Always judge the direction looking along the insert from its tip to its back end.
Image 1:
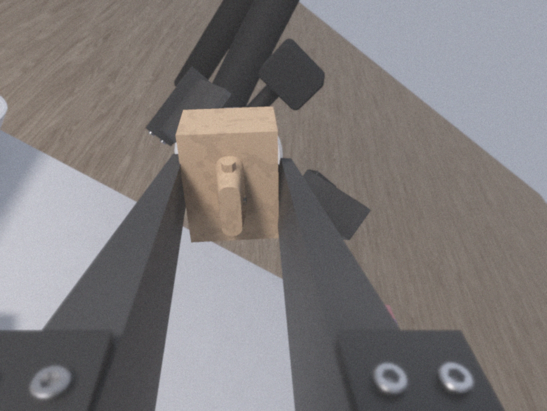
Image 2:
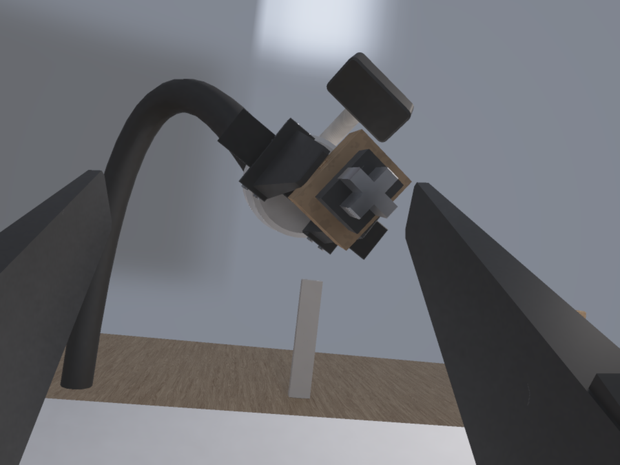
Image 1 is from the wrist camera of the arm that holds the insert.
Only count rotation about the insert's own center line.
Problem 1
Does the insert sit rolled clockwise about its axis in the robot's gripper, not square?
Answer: Yes
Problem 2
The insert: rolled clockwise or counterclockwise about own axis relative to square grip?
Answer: Clockwise
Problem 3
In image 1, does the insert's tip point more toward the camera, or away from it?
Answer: Away
